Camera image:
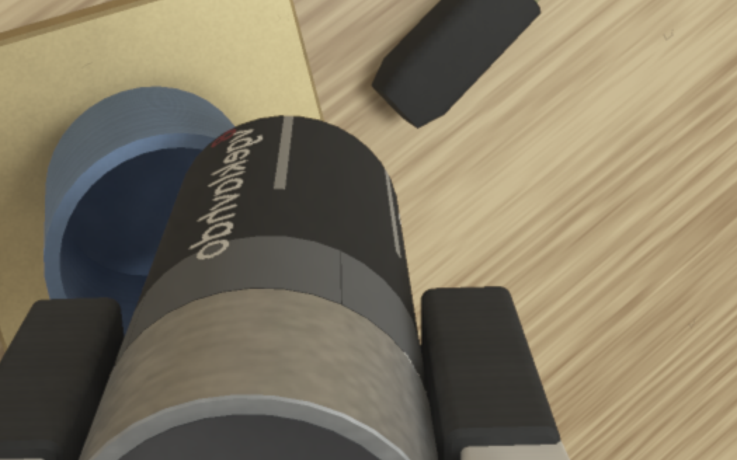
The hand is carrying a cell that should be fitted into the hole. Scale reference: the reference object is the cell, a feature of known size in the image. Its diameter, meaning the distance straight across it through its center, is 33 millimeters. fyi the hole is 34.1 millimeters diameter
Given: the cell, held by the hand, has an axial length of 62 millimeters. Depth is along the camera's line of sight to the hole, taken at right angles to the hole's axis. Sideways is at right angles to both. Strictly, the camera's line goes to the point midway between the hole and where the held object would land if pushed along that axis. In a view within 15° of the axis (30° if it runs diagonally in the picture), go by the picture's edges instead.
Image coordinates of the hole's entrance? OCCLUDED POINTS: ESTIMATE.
[173, 253]
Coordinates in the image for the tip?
[288, 218]
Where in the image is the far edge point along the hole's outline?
[219, 339]
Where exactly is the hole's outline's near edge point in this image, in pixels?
[125, 160]
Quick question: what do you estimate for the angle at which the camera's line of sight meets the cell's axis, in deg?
28°
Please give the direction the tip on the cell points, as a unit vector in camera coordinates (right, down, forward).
[0.00, -0.28, 0.96]
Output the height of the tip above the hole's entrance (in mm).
10.1 mm
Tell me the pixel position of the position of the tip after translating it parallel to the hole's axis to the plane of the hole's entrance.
[272, 195]
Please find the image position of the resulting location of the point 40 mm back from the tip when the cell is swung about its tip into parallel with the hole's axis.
[381, 350]
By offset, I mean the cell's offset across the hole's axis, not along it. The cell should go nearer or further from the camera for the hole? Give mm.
Further, 0.7 mm.
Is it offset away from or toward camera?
Toward
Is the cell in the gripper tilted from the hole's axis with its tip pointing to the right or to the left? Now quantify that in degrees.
right, 18°
